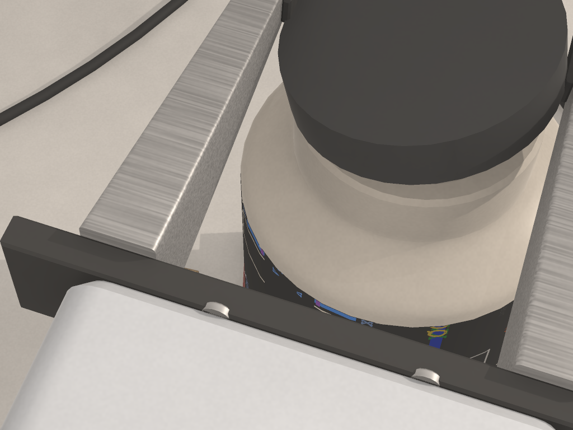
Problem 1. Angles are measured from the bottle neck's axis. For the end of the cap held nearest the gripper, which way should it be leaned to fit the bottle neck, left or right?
right

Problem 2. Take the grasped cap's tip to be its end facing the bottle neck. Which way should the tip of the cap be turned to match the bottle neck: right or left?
Left
